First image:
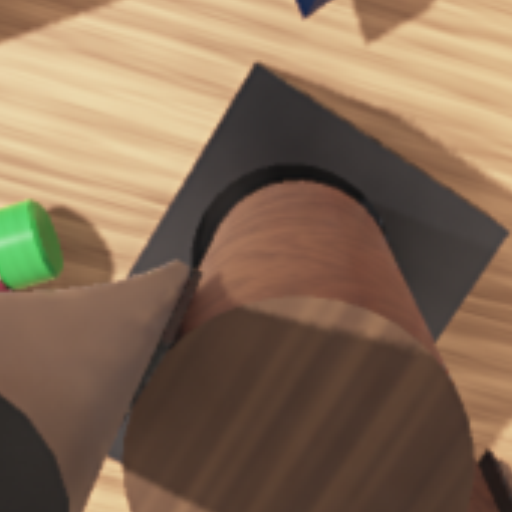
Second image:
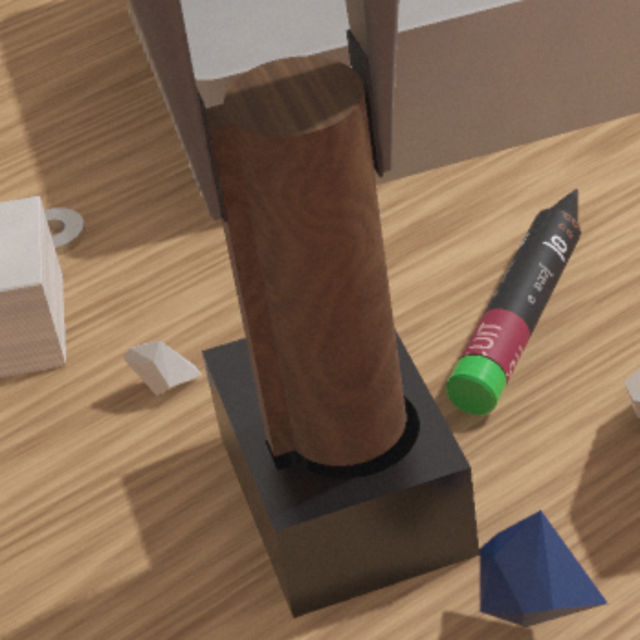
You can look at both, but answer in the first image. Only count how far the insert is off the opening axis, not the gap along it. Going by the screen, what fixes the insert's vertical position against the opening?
Bring it higher
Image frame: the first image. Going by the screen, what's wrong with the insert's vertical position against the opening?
It's low
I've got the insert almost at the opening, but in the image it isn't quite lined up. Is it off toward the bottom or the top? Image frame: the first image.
bottom
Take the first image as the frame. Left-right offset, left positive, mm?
-1.5 mm
